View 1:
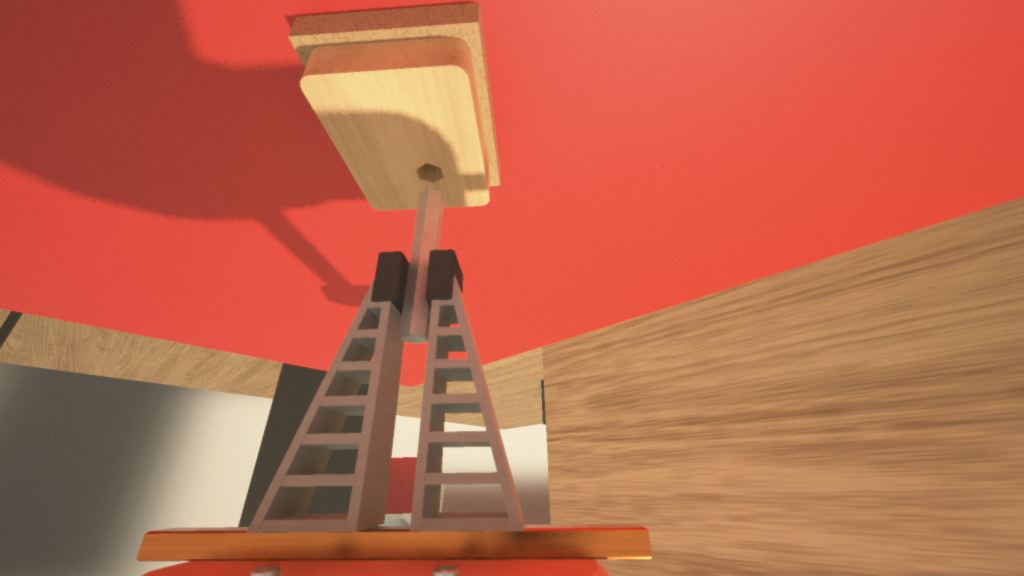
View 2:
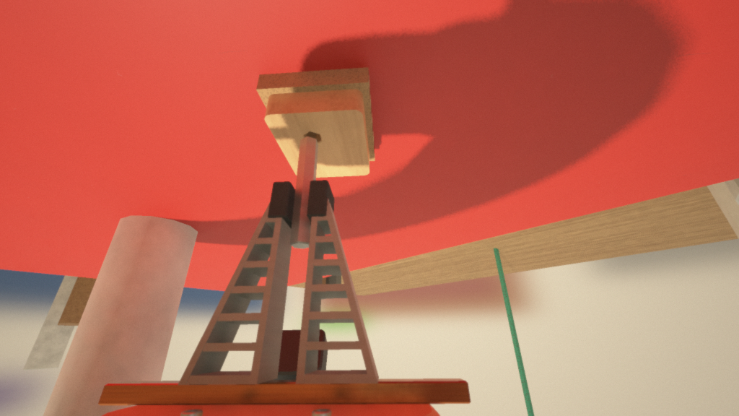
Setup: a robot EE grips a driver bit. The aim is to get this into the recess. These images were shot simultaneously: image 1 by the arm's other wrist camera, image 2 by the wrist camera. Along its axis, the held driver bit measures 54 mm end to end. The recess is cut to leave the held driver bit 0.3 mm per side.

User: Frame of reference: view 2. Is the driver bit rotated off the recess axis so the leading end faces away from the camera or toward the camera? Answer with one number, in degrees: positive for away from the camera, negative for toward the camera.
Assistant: 1

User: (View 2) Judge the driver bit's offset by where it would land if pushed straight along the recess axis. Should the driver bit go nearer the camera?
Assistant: No
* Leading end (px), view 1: x=432, y=195
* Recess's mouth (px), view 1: x=430, y=174
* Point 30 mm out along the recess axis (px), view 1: x=422, y=244
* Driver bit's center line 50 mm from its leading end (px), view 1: x=415, y=325
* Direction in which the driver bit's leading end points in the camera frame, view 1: [0.01, -0.89, 0.45]
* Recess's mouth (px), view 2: x=312, y=138
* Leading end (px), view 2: x=309, y=141
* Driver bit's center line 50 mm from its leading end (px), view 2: x=301, y=235
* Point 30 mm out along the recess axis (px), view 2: x=307, y=188
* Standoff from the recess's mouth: 5.6 mm
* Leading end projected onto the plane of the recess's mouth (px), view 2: x=310, y=132
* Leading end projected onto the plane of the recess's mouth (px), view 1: x=433, y=183
